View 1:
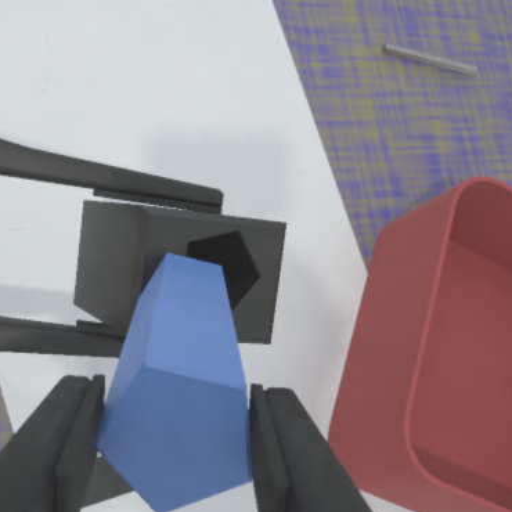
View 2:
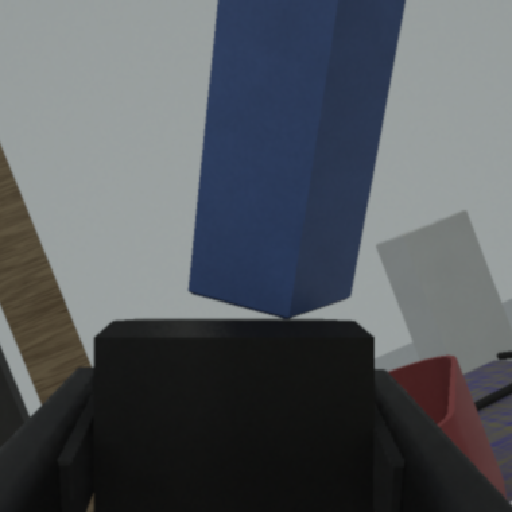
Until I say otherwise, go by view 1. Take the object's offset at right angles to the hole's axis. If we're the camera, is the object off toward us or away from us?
toward us

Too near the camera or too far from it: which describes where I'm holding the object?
Too near the camera.

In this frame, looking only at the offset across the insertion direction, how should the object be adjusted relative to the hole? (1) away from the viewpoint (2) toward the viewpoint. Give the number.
1

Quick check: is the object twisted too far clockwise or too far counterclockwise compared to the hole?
clockwise

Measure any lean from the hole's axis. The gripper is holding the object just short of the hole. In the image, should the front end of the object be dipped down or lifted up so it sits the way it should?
down

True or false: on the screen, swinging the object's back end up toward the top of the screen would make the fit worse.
False

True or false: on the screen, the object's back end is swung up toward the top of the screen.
False

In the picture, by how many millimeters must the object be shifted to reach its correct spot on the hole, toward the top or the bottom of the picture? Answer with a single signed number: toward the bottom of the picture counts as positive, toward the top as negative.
-9.5 mm

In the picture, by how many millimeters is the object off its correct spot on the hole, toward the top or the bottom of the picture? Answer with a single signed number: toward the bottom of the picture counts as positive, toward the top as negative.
+9.5 mm

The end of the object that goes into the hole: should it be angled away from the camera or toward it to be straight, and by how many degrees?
Toward the camera, 20°

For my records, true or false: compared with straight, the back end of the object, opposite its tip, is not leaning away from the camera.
True
